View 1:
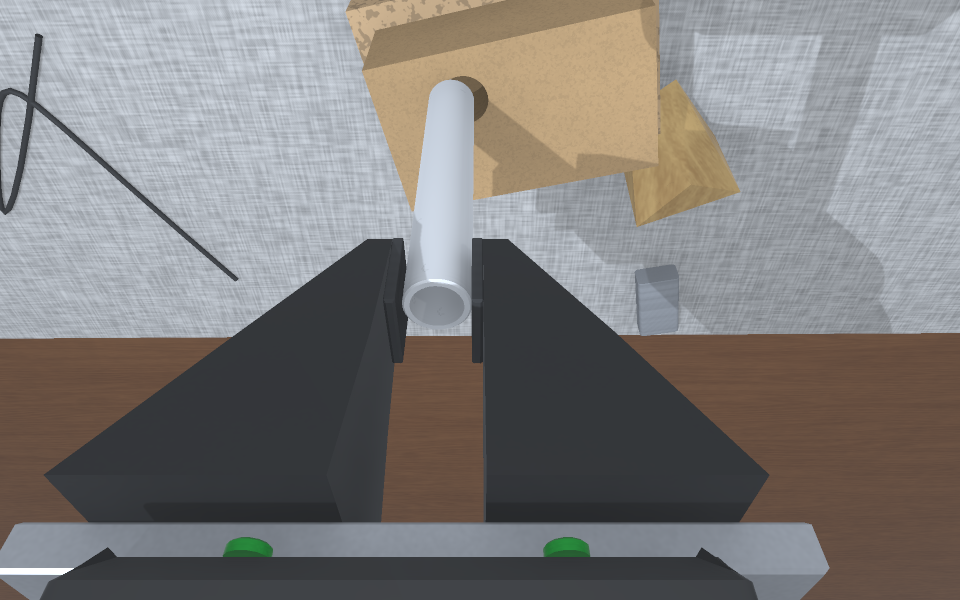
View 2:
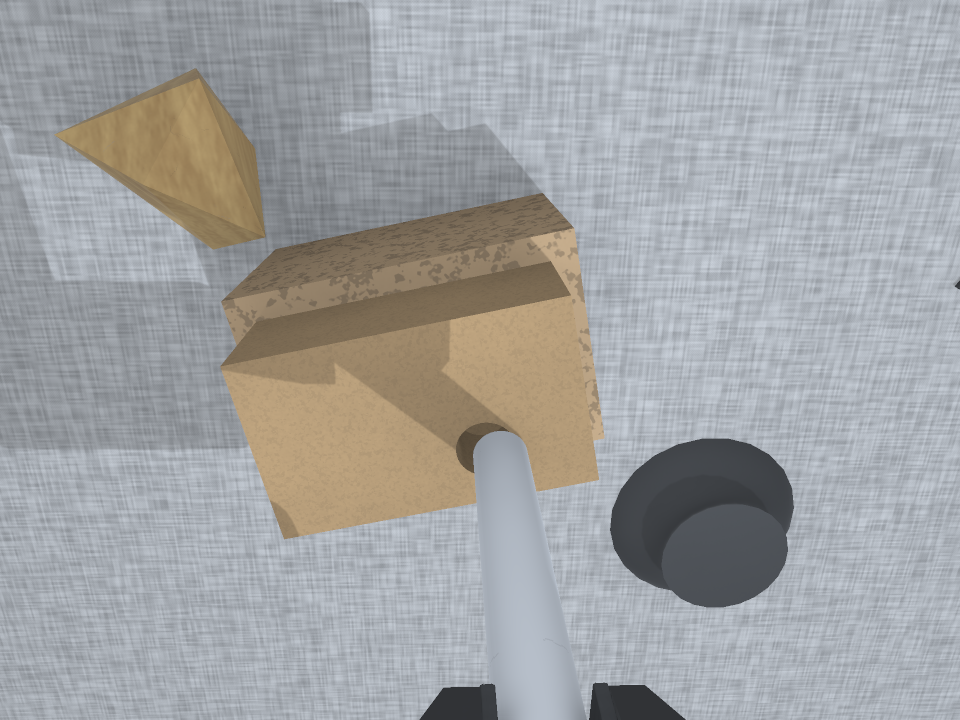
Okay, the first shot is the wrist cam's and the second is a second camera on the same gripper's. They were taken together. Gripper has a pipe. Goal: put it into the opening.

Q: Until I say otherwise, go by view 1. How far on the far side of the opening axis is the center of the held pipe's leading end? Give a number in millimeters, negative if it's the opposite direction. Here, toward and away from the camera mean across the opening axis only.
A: -0.2
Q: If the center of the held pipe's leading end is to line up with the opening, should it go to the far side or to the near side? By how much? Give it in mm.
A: far side, 0.2 mm
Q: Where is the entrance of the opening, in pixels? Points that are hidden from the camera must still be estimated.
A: (463, 100)
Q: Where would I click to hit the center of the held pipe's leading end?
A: (451, 101)
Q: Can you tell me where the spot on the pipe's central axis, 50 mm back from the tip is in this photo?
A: (444, 201)
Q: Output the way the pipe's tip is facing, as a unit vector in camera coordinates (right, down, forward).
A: [0.00, -0.69, 0.73]
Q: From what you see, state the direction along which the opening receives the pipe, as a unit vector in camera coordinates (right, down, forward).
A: [0.00, -0.69, 0.73]
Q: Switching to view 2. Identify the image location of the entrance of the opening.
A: (485, 449)
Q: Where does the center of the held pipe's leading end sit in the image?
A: (500, 455)
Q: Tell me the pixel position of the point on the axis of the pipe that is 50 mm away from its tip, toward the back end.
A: (522, 607)
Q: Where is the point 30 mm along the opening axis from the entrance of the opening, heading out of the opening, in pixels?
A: (494, 525)
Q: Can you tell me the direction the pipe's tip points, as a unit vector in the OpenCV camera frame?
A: [-0.03, -0.37, 0.93]
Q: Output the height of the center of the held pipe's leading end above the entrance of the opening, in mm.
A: 1.8 mm
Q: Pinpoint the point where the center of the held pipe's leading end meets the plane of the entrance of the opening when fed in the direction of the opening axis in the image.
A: (499, 451)
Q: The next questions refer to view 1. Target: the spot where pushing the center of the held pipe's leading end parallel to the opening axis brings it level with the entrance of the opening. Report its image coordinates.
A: (451, 99)
